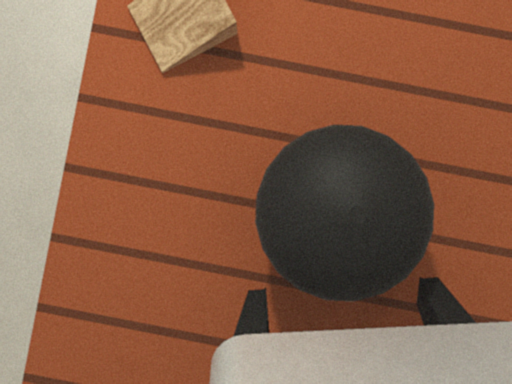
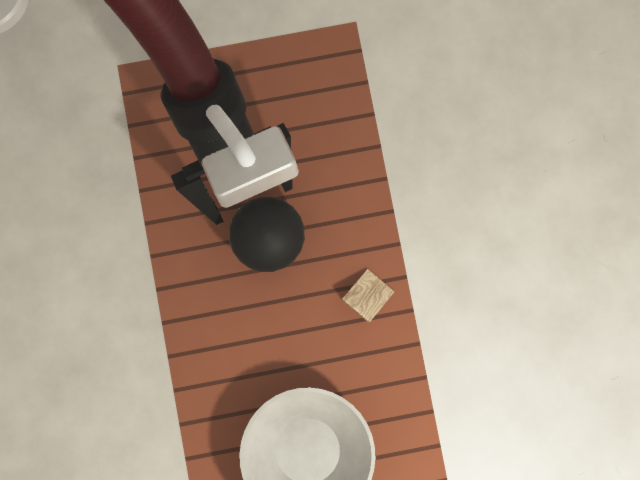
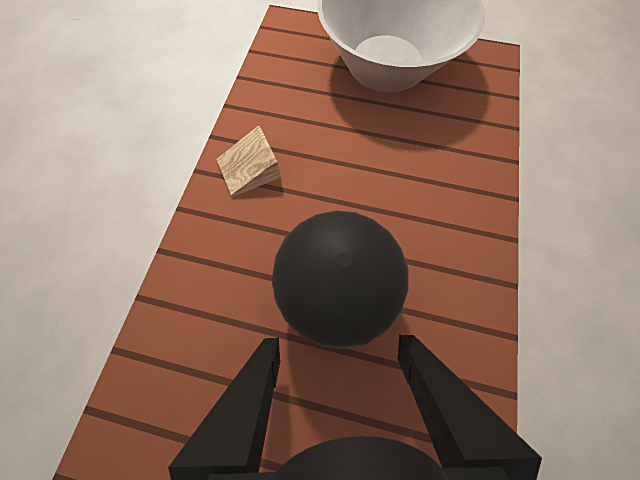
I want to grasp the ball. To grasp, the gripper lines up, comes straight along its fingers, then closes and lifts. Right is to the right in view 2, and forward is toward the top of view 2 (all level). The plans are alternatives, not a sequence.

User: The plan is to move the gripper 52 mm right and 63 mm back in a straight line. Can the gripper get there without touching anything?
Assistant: No.

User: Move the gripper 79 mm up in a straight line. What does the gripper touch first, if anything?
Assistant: Nothing
